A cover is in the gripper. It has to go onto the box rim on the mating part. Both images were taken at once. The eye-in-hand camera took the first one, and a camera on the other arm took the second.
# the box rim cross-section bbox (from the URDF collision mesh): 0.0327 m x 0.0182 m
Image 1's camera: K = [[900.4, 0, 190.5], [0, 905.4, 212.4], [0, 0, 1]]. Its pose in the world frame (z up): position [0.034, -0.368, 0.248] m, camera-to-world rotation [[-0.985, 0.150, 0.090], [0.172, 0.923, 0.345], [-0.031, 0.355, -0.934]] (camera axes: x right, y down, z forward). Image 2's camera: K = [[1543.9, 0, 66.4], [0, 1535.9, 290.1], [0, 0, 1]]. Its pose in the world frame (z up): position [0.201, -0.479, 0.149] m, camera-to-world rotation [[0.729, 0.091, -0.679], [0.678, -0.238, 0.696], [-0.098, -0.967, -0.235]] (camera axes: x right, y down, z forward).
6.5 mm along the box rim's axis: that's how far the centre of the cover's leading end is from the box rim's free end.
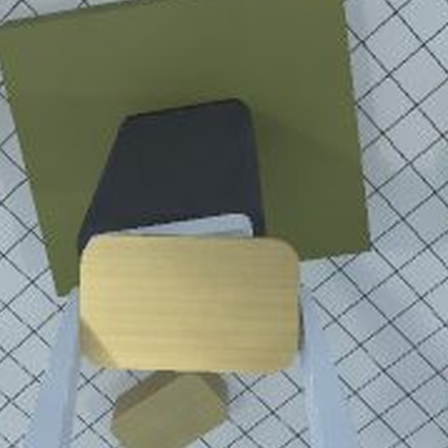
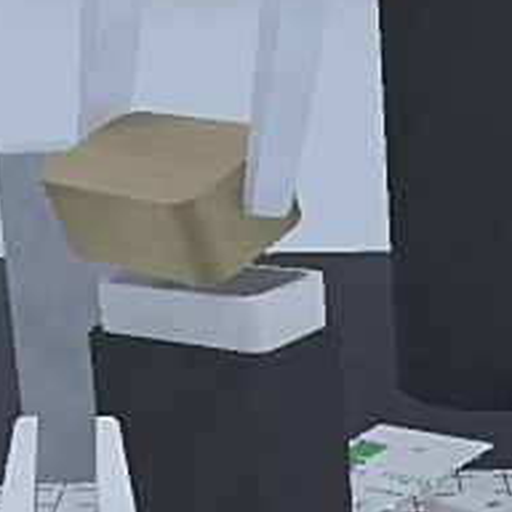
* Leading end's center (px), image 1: (194, 296)
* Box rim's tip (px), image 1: (172, 283)
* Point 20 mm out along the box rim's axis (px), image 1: (166, 334)
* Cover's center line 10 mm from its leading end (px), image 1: (190, 301)
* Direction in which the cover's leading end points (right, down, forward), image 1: [0.07, 0.00, 1.00]
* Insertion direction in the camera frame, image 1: [0.03, -0.35, 0.93]
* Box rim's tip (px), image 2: (207, 276)
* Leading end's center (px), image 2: (183, 234)
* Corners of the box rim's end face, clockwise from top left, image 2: (90, 281), (163, 255), (329, 272), (258, 301)
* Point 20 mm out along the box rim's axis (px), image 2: (197, 149)
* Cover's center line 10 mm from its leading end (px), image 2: (162, 179)
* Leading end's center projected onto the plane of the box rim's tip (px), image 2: (186, 274)
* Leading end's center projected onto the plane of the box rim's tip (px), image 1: (195, 280)

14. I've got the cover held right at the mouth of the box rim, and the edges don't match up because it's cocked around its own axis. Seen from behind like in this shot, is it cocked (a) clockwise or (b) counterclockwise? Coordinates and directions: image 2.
a

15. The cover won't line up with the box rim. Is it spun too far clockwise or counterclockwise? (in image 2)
It's spun 10° too far clockwise.

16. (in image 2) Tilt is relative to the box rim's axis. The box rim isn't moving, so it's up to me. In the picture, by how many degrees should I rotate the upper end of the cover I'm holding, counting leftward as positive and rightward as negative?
-14°

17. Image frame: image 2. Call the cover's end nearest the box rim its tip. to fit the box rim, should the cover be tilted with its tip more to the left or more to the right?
left

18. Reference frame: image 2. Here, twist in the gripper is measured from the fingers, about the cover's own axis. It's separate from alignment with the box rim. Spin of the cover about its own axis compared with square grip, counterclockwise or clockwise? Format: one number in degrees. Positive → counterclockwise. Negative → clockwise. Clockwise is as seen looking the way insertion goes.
-1

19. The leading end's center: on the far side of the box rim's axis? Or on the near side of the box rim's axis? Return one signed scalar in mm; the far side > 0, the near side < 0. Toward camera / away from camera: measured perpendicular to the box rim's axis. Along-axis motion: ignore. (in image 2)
+2.8

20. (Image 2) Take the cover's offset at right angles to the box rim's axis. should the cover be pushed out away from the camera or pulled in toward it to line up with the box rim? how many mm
pulled in toward the camera, 2.8 mm

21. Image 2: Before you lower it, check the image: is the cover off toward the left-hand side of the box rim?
Yes

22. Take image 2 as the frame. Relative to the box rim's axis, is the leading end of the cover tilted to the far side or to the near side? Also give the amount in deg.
16° to the far side

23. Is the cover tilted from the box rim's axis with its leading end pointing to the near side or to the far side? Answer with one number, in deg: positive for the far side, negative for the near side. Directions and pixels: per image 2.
+16
